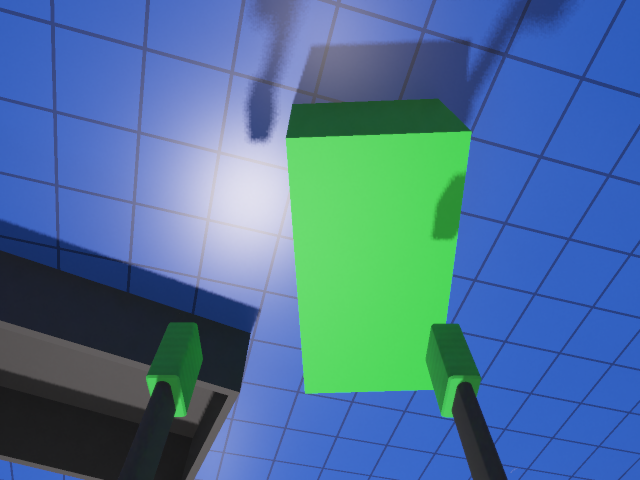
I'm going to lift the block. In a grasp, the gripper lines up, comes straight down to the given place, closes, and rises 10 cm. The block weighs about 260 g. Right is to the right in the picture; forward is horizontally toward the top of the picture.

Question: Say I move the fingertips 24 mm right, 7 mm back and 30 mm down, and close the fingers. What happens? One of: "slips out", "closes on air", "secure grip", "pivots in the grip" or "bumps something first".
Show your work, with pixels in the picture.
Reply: Open fingertips: [289, 296] and [473, 297]
Their height above the table: 53 mm
Way in: clear.
Between the pads: nothing. They close 9 mm short of it.
Answer: closes on air
